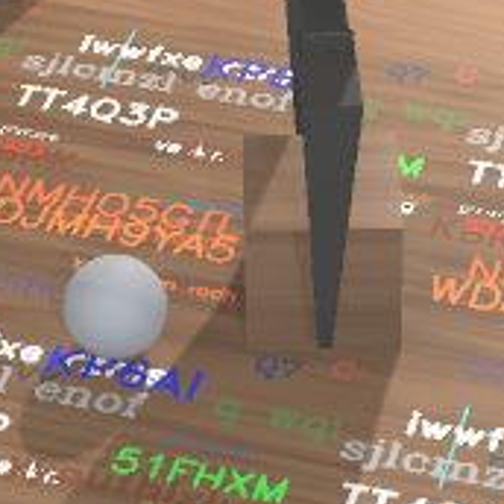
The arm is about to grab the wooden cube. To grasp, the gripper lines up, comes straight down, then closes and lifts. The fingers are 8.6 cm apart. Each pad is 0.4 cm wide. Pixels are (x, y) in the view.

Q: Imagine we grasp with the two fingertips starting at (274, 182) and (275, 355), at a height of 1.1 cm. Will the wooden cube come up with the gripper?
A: Yes.
